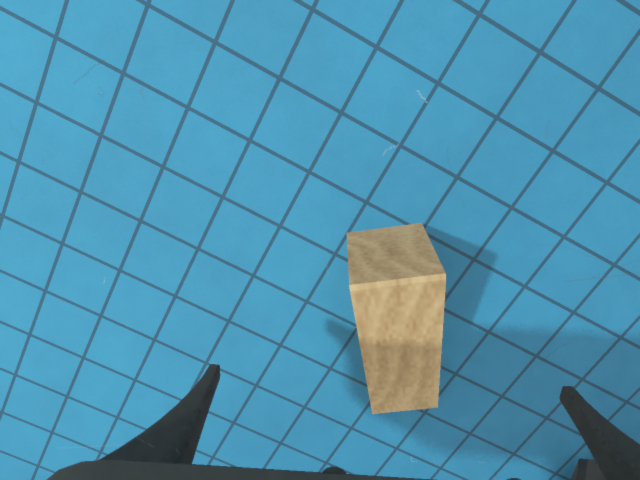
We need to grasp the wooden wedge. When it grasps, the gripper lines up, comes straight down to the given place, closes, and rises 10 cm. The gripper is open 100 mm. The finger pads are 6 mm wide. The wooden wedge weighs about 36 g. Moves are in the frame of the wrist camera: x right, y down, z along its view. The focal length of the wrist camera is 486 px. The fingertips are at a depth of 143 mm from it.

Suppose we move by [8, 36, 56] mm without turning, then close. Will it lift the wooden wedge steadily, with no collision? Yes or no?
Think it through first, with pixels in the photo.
Open fingertips: [266, 422] and [512, 437]
Their height above the table: 20 mm
Way in: clear.
Between the pads: nothing. They close 12 mm short of it.
Answer: No

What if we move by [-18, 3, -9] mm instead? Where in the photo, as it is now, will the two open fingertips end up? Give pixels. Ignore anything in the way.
[148, 391] and [511, 413]

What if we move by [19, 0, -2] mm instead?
[284, 373] and [631, 394]

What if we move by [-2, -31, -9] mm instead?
[205, 269] and [568, 291]

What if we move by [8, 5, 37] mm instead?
[261, 356] and [531, 373]
